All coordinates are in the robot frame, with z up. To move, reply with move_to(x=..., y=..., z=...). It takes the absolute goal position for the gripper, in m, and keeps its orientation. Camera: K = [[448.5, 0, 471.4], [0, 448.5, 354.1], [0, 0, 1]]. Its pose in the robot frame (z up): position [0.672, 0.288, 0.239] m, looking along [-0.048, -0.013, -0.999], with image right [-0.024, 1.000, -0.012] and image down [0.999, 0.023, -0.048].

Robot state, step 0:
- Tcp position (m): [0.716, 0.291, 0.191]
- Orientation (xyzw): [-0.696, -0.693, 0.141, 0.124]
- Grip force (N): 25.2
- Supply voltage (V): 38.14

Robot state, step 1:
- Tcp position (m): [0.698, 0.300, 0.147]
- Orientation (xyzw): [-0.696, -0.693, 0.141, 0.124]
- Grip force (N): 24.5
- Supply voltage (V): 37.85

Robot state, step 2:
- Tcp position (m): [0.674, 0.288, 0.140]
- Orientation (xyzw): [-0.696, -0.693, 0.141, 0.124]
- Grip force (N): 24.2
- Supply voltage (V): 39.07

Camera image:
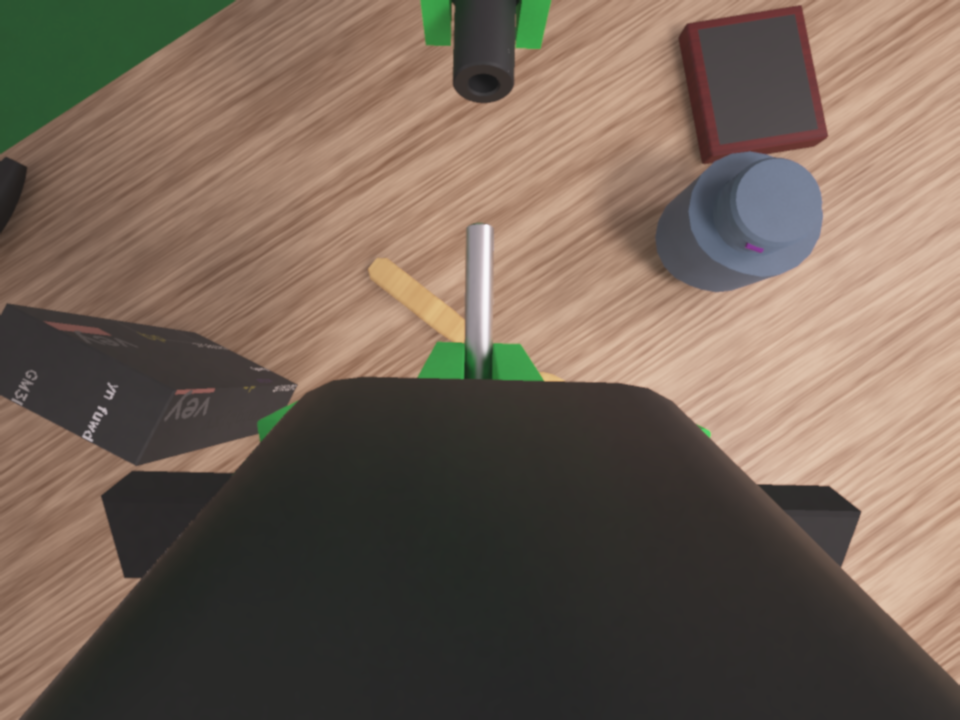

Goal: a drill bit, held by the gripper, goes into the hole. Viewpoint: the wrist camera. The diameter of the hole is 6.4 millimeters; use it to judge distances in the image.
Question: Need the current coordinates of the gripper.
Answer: [0.674, 0.288, 0.140]

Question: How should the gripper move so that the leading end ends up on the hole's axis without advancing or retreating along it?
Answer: move_to(x=0.674, y=0.288, z=0.142)

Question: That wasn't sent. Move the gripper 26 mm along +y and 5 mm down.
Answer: move_to(x=0.674, y=0.314, z=0.135)
